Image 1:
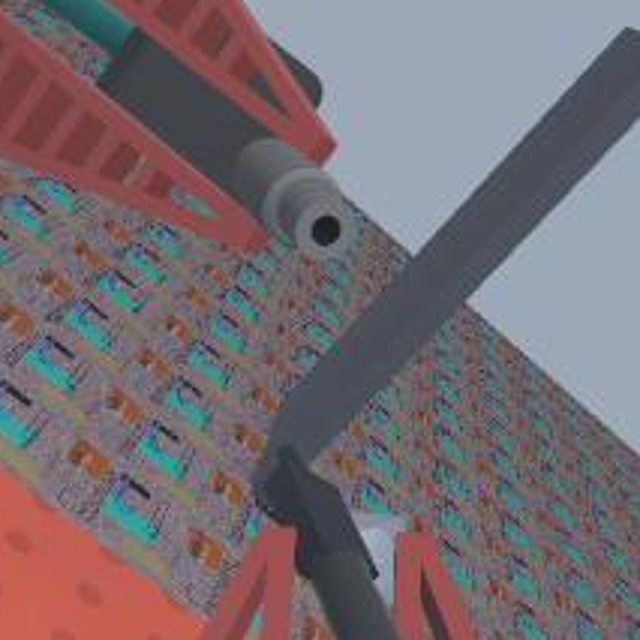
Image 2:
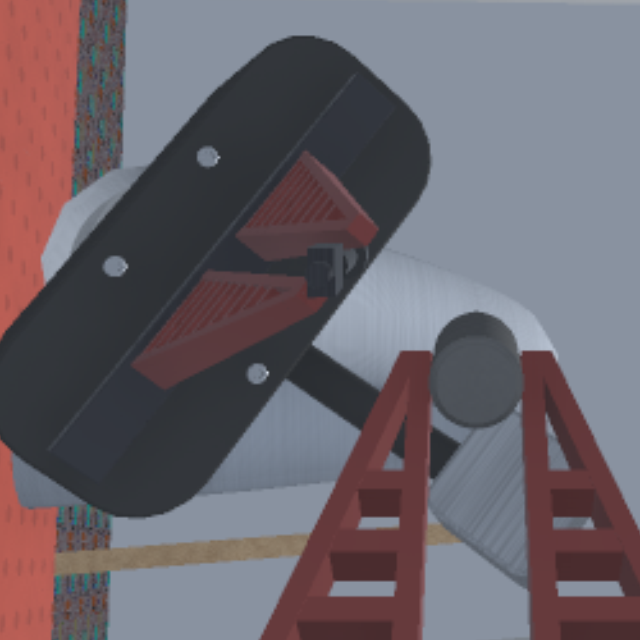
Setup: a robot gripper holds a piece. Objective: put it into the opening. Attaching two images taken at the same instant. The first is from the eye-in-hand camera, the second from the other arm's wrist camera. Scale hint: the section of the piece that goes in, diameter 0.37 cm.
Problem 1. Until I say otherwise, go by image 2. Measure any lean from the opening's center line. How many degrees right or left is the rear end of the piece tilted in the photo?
4° left.
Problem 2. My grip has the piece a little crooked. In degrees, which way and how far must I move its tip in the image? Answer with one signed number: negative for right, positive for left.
4°
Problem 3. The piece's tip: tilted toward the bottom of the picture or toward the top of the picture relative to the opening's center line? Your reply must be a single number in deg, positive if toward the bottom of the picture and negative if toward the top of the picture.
-4
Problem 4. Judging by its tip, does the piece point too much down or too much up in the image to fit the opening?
up
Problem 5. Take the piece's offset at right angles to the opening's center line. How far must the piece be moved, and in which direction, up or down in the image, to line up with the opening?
6.8 mm down
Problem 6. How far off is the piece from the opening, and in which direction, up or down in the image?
6.8 mm up
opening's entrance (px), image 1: x=326, y=230
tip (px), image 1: x=287, y=457
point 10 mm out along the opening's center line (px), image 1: x=355, y=258
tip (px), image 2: x=317, y=275
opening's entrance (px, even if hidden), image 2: x=476, y=339
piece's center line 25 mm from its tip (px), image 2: x=330, y=265
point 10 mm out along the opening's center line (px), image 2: x=476, y=325
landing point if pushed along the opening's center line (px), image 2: x=301, y=290
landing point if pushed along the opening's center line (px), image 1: x=255, y=407
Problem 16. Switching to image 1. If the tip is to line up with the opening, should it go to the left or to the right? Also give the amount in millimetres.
right, 10.2 mm
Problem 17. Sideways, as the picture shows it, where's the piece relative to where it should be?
Too far left
